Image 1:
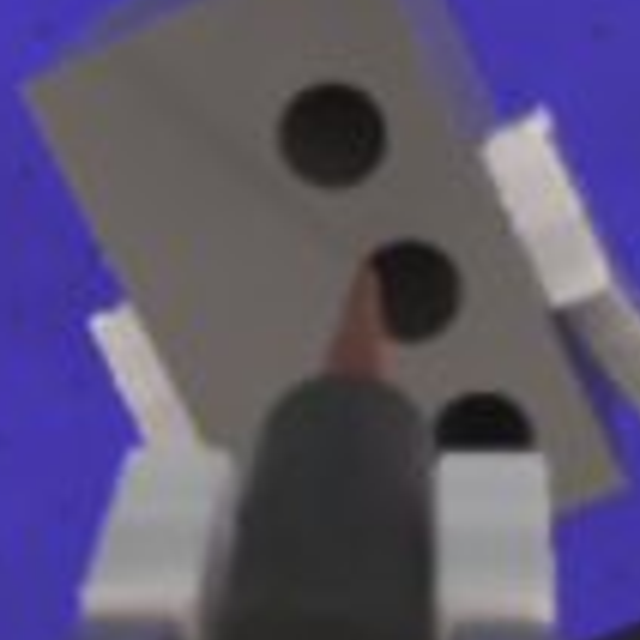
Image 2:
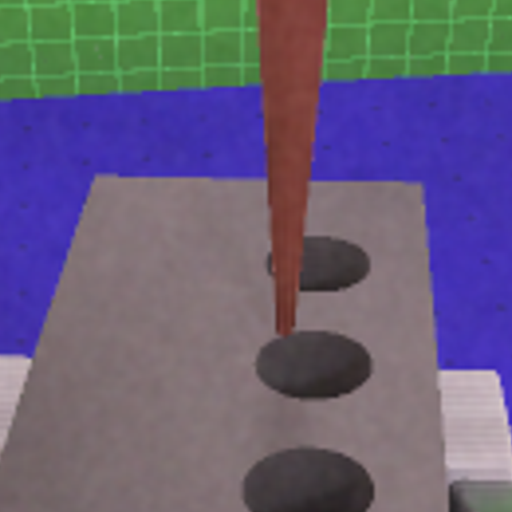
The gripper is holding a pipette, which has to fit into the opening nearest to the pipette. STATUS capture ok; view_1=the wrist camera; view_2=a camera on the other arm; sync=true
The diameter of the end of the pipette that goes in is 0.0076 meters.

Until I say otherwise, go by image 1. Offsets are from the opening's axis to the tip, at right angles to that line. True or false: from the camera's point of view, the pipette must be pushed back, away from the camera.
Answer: True
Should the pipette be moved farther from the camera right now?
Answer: Yes
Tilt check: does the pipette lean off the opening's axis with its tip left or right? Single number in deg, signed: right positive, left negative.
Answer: -1
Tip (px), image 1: (366, 272)
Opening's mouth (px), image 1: (408, 291)
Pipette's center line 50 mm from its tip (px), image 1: (343, 470)
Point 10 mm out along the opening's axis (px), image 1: (405, 324)
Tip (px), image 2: (285, 330)
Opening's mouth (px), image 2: (313, 364)
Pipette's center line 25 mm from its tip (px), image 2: (290, 68)
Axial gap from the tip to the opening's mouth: 0.0009 m
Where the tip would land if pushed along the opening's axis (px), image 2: (285, 339)
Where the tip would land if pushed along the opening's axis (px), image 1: (367, 269)
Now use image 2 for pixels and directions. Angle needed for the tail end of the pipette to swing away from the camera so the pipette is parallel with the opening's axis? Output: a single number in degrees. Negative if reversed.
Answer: +1
